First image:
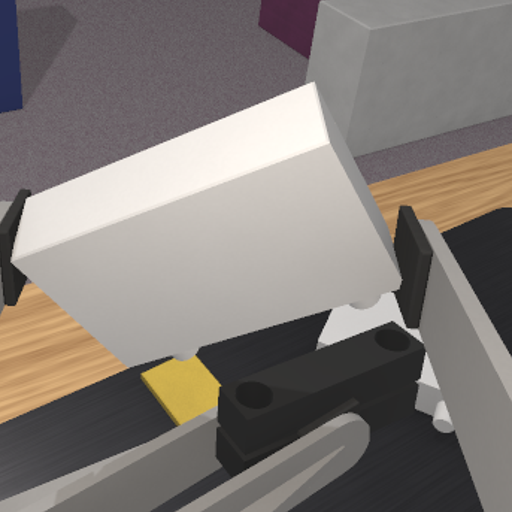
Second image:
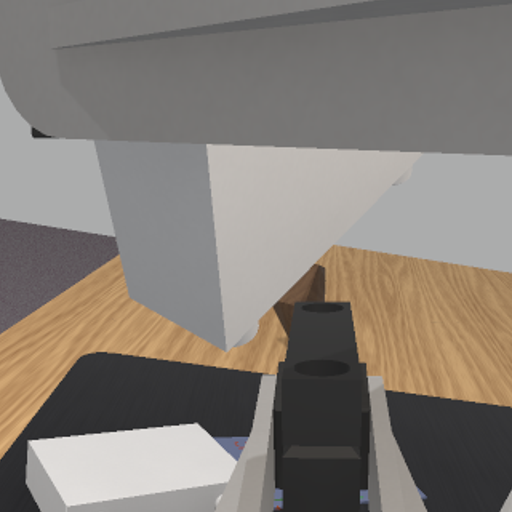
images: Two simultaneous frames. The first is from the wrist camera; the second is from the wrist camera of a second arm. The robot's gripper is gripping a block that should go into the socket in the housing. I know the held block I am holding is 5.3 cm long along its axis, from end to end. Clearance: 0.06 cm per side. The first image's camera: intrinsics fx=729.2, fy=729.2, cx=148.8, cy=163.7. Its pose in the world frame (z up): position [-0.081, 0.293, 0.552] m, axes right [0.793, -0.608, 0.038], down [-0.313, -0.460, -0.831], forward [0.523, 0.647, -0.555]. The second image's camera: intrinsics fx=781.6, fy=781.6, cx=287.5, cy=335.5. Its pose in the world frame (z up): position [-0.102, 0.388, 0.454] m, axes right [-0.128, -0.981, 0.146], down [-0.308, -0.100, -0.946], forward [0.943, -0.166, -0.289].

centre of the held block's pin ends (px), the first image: x=271, y=322
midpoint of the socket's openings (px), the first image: x=326, y=366
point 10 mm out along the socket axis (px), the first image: x=331, y=332
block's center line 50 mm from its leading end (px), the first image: x=164, y=185
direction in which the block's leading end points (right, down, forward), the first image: [0.49, 0.63, 0.61]
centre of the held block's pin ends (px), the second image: x=316, y=243
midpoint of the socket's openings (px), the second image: x=322, y=333
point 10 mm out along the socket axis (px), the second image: x=322, y=278
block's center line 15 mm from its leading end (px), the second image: x=319, y=163
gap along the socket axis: 18.6 mm
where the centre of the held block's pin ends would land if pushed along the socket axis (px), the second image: x=316, y=360
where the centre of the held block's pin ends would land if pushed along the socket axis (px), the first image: x=265, y=386

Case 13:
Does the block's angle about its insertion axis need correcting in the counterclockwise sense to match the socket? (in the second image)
Yes.

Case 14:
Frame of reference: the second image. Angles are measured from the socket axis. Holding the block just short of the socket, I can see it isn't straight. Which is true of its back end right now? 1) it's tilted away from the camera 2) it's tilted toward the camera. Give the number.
2

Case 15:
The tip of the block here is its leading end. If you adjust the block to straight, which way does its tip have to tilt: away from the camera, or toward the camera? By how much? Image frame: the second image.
Toward the camera, 34 degrees

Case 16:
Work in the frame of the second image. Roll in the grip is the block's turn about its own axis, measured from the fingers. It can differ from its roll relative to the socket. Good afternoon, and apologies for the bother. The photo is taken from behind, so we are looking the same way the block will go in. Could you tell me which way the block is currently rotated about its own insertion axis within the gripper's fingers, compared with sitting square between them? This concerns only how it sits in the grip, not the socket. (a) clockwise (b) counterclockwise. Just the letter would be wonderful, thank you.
b

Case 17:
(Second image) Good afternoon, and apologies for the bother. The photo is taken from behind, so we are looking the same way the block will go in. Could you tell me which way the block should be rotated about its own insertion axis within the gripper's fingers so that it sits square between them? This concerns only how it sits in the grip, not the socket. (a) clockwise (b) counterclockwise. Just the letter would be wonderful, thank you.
a

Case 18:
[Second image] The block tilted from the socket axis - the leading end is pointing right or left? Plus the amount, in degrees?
left, 1°

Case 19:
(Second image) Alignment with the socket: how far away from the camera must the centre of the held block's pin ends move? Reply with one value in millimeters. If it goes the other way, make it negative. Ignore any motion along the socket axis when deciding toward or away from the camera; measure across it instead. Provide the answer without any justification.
17.3

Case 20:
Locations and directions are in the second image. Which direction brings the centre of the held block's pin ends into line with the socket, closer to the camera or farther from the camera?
farther
